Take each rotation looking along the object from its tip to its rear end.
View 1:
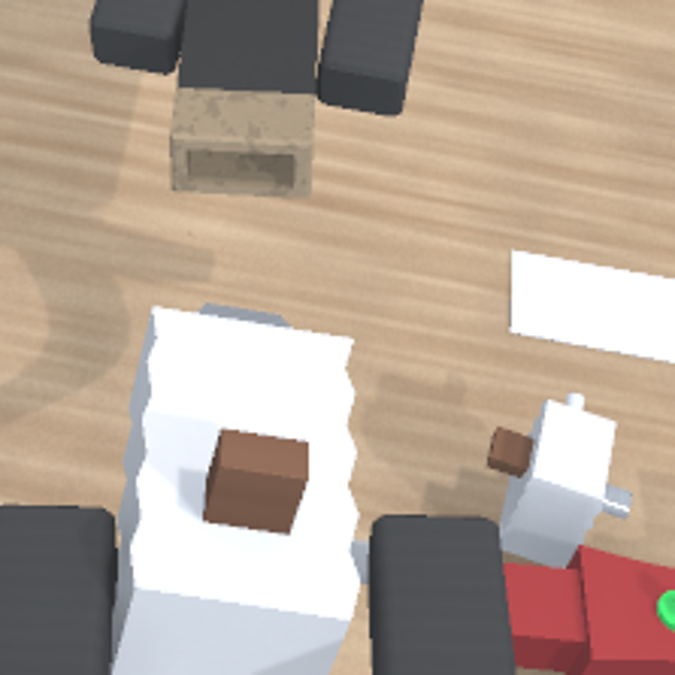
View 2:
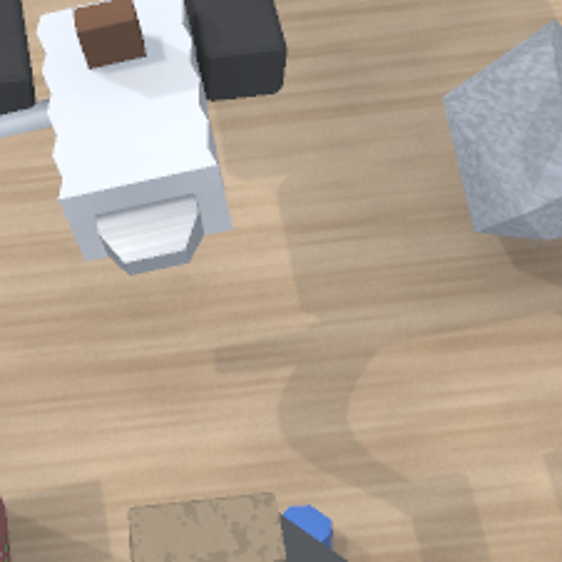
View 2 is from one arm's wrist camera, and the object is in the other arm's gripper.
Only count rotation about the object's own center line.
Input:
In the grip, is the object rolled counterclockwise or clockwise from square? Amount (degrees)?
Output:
counterclockwise, 11°

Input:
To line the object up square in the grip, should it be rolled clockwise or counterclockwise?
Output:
clockwise
